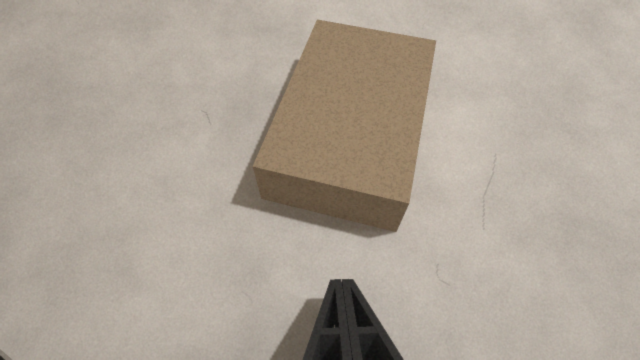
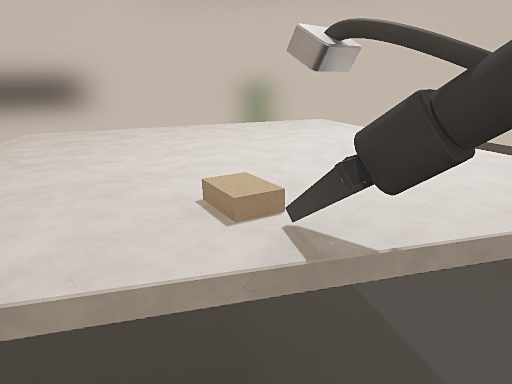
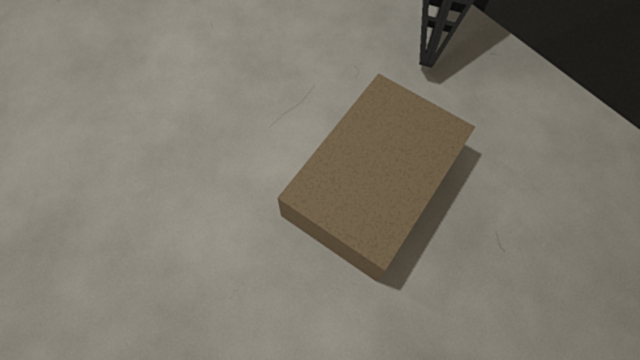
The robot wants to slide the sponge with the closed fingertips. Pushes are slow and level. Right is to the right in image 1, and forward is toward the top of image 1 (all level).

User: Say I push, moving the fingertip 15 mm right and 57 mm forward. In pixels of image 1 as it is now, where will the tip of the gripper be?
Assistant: (370, 171)

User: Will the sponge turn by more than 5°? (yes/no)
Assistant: yes

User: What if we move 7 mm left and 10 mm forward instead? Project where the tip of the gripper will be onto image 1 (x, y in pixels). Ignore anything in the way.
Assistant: (322, 270)
